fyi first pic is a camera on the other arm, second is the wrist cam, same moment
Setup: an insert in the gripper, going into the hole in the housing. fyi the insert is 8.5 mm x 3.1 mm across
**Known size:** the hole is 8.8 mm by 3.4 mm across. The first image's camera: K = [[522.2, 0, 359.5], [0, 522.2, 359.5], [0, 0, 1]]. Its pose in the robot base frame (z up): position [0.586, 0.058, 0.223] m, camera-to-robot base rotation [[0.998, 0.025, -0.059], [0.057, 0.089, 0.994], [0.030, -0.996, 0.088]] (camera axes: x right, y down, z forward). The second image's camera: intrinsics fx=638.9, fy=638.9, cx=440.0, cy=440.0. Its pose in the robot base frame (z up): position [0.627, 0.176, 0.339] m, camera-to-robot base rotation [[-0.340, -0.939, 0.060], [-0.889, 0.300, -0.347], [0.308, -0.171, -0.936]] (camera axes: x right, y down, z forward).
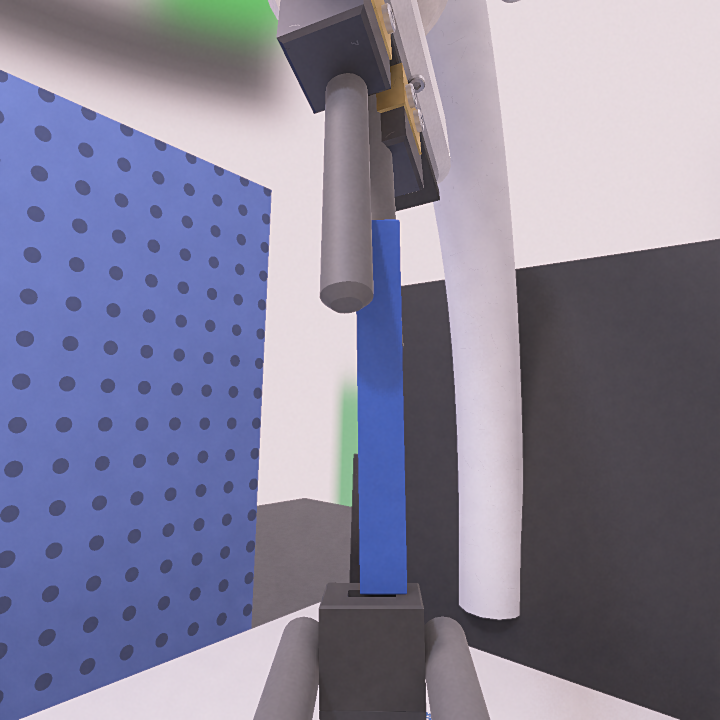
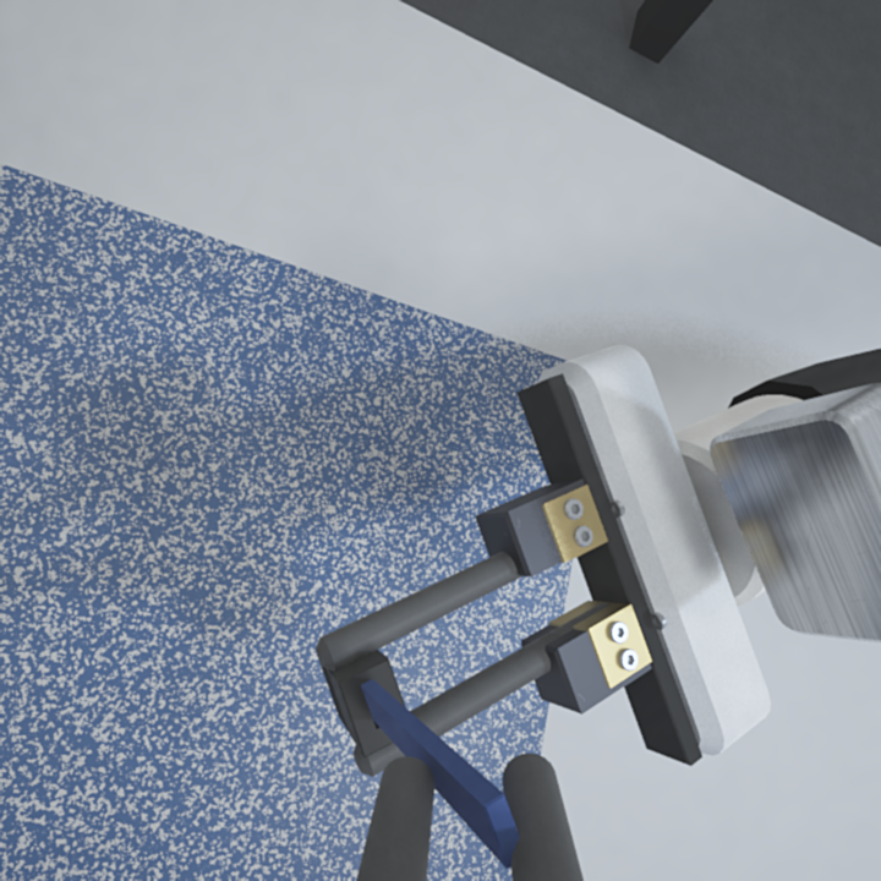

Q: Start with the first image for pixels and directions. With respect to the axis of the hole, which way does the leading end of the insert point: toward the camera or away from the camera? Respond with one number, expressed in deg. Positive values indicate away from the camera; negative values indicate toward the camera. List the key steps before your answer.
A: Leading end at (383, 591)
50 mm back along its center line: (378, 321)
If it were straight, that would be at (378, 322)
The difference has a component of 1.0 px toward the camera
At about 0.87 px/mm, that's 1.0 / 0.87 = 1.1 mm
Its back end leans asin(1.1 / 50) = 1° that way, so its leading end points away from the camera
Answer: +1
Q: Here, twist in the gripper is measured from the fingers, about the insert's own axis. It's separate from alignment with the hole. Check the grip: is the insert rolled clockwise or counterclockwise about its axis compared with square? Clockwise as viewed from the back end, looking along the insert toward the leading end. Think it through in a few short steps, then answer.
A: Across its leading end, its midline runs from (360, 592) to (406, 591)
Square in the fingers, that would run from (361, 589) to (405, 594)
So it's rolled about 19° counterclockwise
Answer: counterclockwise
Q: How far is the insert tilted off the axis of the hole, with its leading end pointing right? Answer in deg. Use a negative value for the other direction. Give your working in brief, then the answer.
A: Leading end at (383, 591)
50 mm back along its center line: (378, 321)
If it were straight, that would be at (378, 322)
The difference has a component of 0.3 px right
At about 5.24 px/mm, that's 0.3 / 5.24 = 0.1 mm
Its back end leans asin(0.1 / 50) = 0° that way
Answer: 0
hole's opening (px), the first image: (371, 593)
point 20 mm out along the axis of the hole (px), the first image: (369, 482)
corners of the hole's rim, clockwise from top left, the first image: (348, 590), (395, 590), (396, 596), (347, 596)
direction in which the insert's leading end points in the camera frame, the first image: [0.01, 1.00, -0.07]
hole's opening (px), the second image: (376, 707)
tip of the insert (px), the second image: (372, 699)
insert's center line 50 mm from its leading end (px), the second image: (451, 777)
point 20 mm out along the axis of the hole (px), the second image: (399, 734)
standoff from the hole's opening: 0.2 mm
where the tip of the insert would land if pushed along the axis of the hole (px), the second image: (372, 699)
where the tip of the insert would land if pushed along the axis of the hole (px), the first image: (383, 593)
